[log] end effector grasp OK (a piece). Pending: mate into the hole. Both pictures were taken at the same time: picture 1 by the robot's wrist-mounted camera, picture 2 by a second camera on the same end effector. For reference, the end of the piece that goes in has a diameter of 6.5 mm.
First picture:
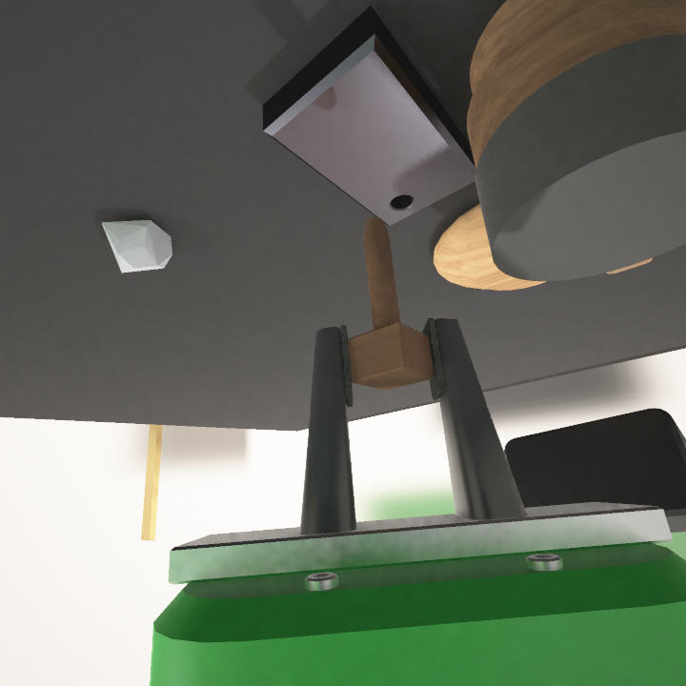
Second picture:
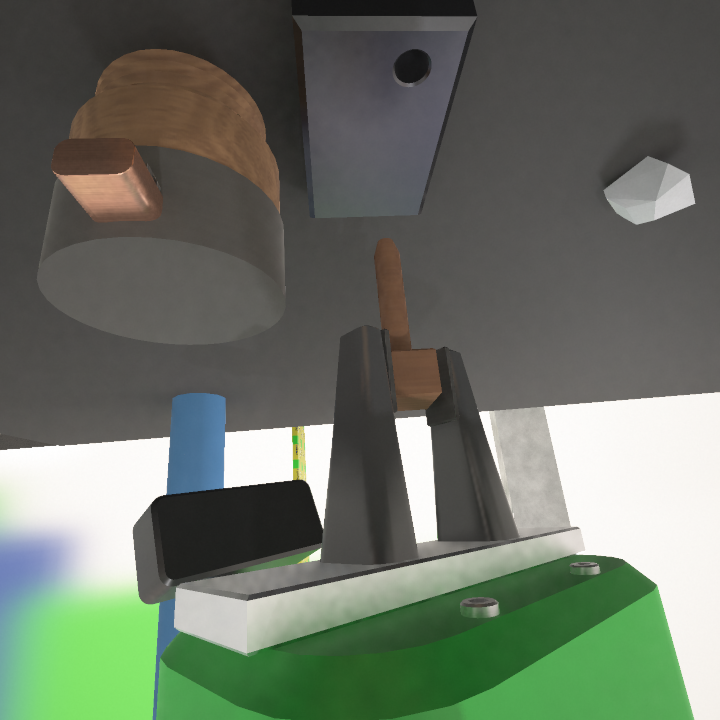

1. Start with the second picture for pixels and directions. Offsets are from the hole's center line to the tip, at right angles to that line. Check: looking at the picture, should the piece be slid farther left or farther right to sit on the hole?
Farther right
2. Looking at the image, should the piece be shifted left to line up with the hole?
No
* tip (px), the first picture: [374, 221]
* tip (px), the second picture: [385, 242]
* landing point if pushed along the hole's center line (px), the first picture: [365, 148]
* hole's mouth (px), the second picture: [411, 68]
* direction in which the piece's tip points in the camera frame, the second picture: [-0.08, -0.94, 0.33]
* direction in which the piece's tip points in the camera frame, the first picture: [-0.08, -0.94, 0.33]
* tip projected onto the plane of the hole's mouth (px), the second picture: [376, 167]
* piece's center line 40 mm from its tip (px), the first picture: [392, 370]
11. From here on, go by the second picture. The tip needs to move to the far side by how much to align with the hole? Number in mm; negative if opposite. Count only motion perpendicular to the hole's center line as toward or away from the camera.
-25.7
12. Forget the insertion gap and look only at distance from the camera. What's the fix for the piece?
Move it toward the camera.
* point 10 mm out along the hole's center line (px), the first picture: [405, 228]
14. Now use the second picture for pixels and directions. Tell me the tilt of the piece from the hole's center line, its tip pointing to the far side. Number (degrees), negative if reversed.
0
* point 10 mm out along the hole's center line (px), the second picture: [417, 103]
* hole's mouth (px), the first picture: [402, 203]
